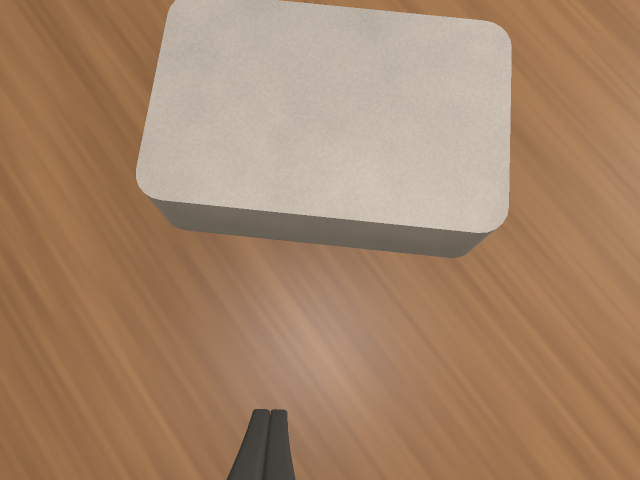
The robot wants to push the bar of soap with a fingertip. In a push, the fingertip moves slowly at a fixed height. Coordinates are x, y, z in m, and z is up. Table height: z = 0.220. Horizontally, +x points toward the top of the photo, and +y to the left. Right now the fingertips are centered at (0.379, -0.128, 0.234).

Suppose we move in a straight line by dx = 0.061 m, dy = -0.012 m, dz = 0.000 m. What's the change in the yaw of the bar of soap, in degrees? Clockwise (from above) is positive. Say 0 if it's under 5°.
0

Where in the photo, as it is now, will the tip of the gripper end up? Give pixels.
(319, 178)

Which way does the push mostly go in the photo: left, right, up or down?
up
